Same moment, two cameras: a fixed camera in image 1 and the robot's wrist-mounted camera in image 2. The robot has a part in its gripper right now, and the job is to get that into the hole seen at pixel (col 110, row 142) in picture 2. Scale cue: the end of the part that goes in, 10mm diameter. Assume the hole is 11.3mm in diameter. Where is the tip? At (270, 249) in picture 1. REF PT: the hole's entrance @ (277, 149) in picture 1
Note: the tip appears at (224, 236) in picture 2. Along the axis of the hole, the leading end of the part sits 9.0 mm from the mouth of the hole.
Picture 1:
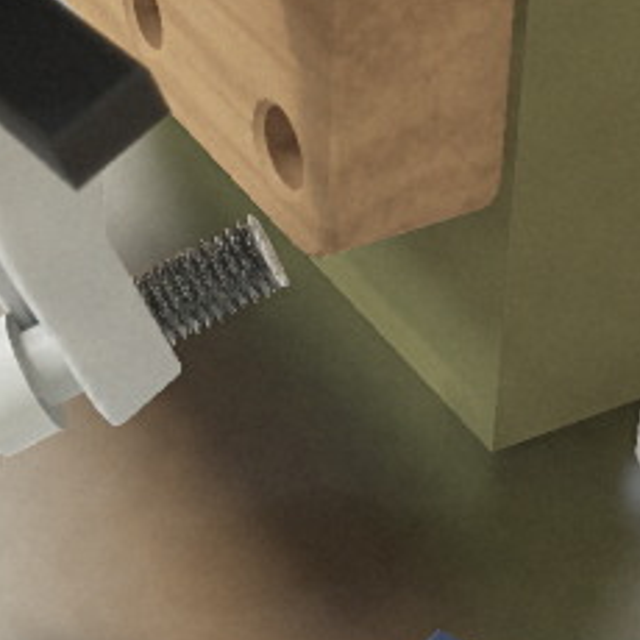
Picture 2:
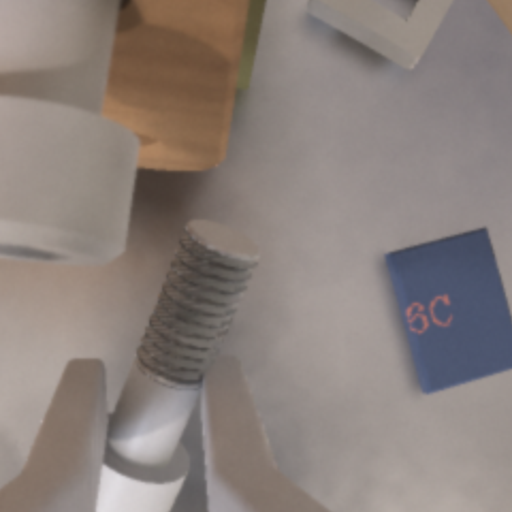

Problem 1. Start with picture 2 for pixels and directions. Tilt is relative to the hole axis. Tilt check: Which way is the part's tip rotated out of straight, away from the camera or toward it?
The tip is rotated 27° toward the camera.
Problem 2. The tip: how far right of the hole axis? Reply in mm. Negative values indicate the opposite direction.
15.1
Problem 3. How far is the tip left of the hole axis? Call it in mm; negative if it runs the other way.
-15.1
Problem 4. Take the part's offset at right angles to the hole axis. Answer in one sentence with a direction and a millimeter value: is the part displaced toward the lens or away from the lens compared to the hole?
It is displaced 2.2 mm away from the lens.
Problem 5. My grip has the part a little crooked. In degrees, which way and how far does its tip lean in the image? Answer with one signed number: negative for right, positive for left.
-12°
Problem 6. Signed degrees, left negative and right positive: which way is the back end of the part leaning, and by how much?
-12°
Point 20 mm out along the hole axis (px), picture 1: (135, 190)
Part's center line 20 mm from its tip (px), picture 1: (125, 324)
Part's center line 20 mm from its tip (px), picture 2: (168, 373)
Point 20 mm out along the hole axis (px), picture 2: (85, 308)
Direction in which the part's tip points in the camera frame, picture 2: [0.33, -0.80, -0.49]
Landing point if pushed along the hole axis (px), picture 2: (234, 164)
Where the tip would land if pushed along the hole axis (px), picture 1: (335, 229)
